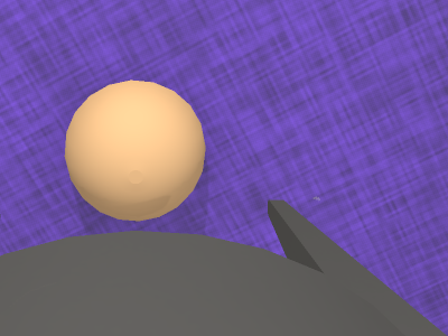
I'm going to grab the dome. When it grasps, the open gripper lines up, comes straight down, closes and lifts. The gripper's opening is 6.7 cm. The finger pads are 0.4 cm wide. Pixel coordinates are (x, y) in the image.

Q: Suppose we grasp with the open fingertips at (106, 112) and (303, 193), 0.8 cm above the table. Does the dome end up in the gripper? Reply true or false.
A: false
